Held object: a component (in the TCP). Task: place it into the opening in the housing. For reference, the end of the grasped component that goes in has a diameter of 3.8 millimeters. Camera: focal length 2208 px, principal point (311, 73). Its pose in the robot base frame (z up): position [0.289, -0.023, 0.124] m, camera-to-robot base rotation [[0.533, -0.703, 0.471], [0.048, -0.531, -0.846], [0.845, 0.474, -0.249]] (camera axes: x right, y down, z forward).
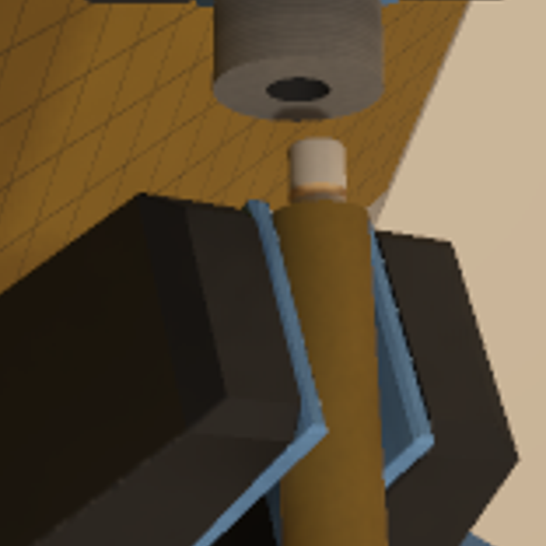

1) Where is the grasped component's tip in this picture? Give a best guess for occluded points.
(315, 147)

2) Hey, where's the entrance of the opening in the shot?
(298, 90)

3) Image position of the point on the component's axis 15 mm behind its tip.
(326, 365)

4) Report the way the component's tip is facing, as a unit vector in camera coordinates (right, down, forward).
[-0.04, -0.92, 0.38]

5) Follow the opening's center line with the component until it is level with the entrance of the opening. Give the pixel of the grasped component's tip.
(314, 94)

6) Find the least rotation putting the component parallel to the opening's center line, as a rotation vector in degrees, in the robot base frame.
[0, -2, 0]

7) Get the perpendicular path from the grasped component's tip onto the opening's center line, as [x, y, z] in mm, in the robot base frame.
[-0.7, 0.8, -0.9]

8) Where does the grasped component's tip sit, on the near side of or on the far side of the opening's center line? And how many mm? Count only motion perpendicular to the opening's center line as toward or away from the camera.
1 mm to the far side

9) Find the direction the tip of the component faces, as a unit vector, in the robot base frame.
[0.80, 0.17, -0.57]

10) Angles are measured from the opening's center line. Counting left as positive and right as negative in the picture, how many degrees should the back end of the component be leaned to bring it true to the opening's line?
1.8°

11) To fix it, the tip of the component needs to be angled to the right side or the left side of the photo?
It needs to be angled to the right side.
